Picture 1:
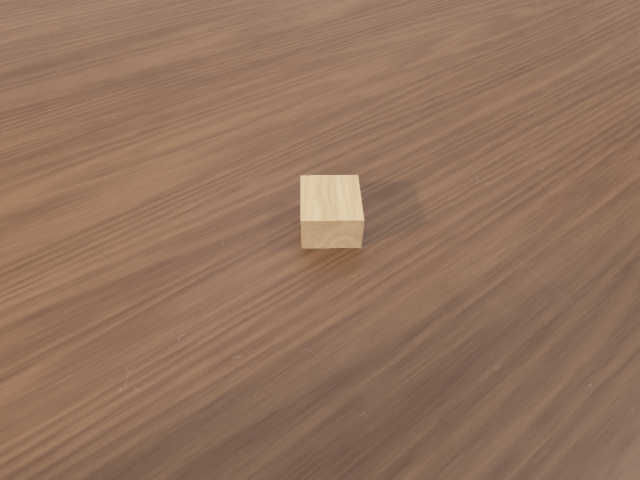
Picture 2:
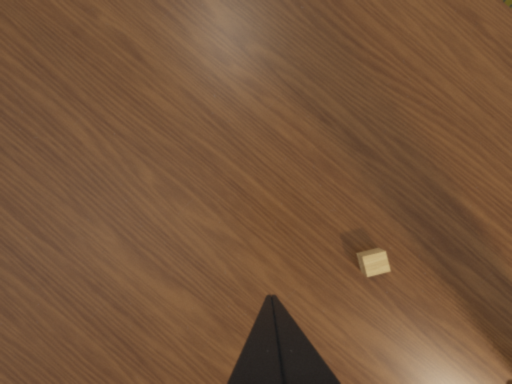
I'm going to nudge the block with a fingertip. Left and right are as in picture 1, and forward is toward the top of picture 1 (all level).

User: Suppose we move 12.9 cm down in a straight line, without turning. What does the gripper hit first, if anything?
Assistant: The table
